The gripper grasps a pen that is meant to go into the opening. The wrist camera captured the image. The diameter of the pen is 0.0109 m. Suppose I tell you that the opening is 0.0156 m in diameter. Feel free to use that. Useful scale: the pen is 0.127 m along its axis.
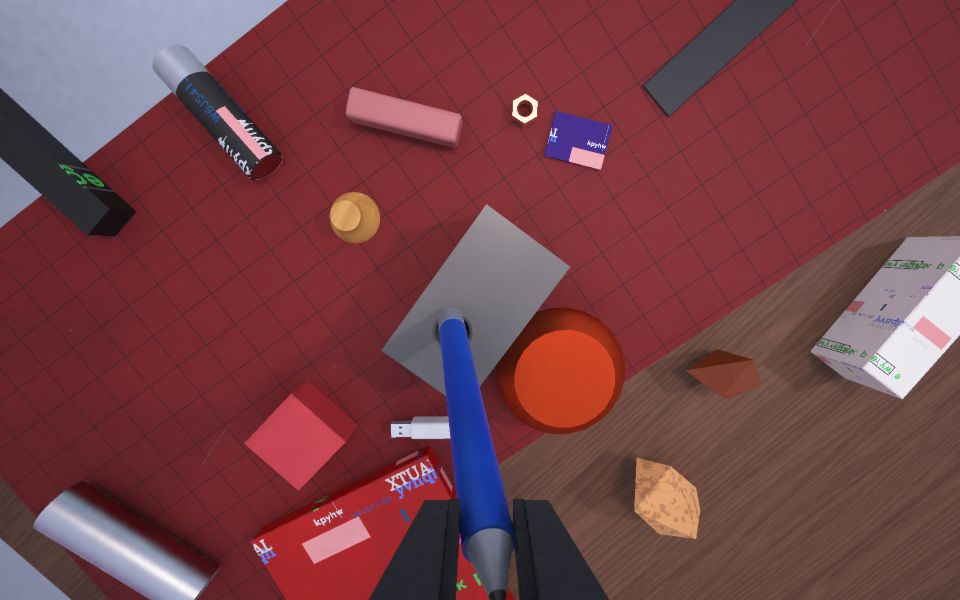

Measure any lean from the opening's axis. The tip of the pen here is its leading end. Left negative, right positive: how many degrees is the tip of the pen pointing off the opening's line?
-8°

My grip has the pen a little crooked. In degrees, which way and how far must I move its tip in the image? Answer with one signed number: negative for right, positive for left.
-8°

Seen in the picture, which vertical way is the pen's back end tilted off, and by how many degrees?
Down, 14°

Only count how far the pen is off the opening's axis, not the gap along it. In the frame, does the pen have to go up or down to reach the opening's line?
It has to go down in the frame.
